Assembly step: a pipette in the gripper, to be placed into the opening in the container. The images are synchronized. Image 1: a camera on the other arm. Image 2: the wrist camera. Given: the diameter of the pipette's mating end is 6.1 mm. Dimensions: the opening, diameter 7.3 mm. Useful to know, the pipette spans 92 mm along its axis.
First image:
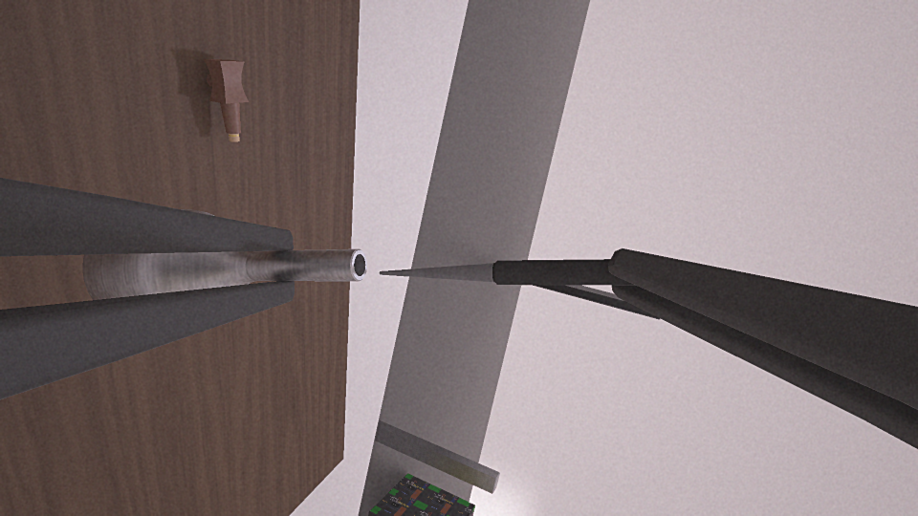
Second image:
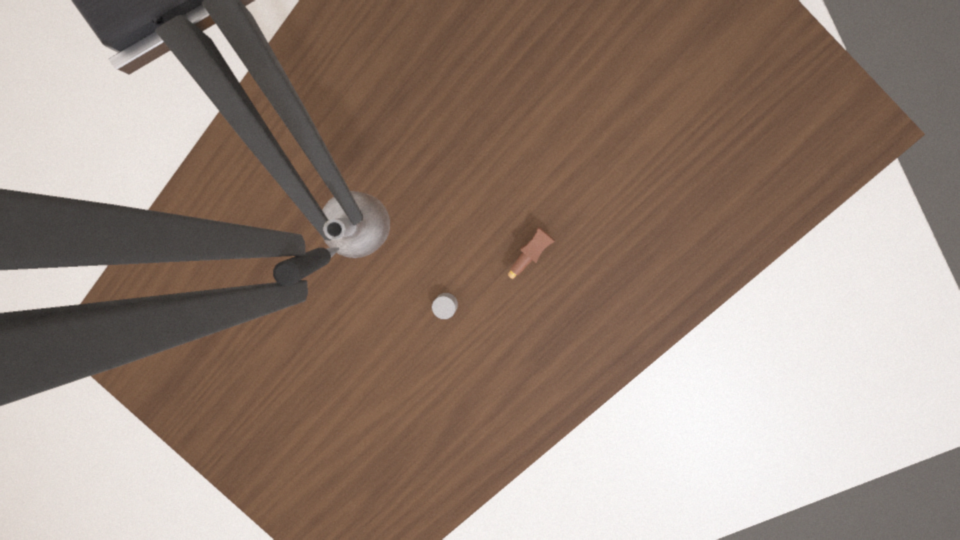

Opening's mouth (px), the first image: [359, 265]
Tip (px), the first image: [380, 273]
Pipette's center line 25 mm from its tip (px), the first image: [449, 272]
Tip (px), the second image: [338, 248]
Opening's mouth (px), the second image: [334, 229]
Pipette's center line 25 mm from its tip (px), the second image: [328, 253]
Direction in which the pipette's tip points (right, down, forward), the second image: [-0.13, -0.13, 0.98]
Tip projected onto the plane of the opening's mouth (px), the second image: [339, 248]
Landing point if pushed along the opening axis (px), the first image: [373, 273]

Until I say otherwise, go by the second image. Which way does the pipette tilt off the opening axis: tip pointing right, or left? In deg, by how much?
0.0°

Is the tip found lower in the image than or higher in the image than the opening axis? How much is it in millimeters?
9 mm lower

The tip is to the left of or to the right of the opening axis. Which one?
Right
